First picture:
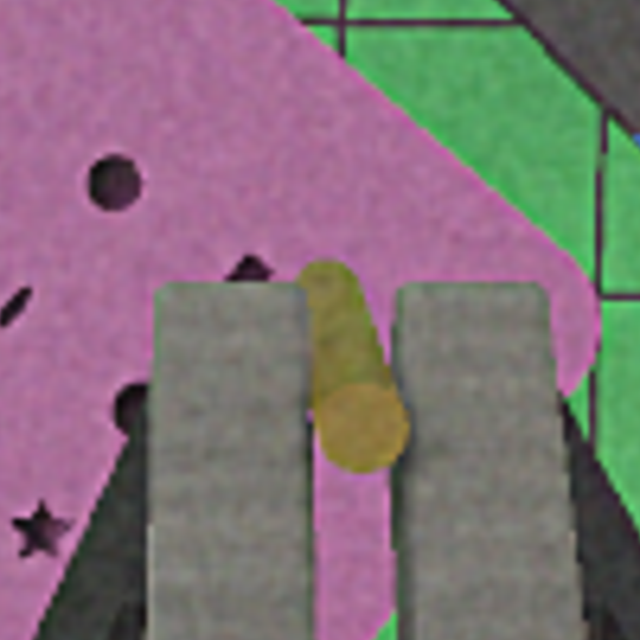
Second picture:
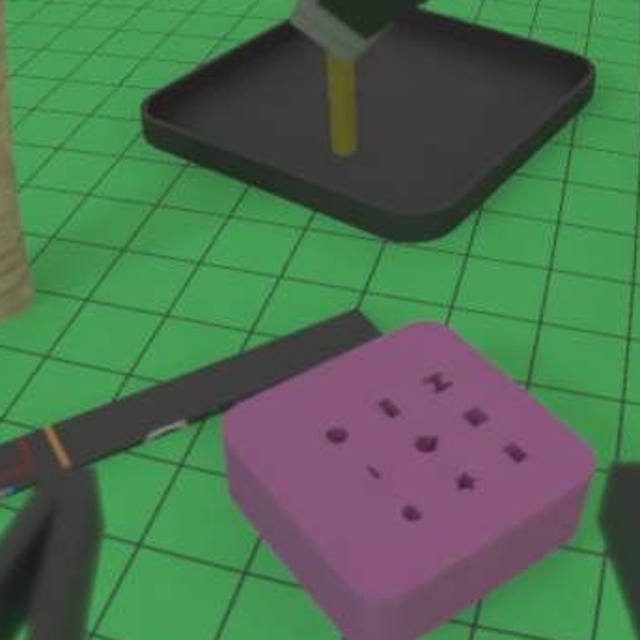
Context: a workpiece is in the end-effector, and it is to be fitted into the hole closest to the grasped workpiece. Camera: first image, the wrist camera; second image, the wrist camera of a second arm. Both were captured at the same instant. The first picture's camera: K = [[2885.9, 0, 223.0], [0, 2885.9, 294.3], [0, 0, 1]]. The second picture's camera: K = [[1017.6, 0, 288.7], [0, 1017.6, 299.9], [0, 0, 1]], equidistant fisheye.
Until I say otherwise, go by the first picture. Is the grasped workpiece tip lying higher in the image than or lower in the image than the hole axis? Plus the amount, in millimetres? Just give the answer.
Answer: lower, 0.9 mm
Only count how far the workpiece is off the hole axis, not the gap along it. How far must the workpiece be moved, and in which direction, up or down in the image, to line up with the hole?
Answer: 0.9 mm up
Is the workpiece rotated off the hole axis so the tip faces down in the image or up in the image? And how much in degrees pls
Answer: up, 1.1 degrees
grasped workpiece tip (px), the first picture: (327, 293)
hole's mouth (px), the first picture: (114, 183)
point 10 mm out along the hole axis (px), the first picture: (134, 193)
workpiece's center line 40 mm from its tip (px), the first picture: (357, 411)
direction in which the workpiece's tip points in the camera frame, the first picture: [0.00, -0.14, 0.99]
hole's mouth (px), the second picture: (337, 434)
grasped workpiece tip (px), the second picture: (344, 147)
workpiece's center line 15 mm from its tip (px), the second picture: (341, 80)
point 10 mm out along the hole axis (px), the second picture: (337, 402)
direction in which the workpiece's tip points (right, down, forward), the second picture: [0.07, 0.64, 0.77]
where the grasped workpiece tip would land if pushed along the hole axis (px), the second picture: (343, 430)
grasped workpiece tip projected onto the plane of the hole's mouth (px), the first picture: (132, 194)
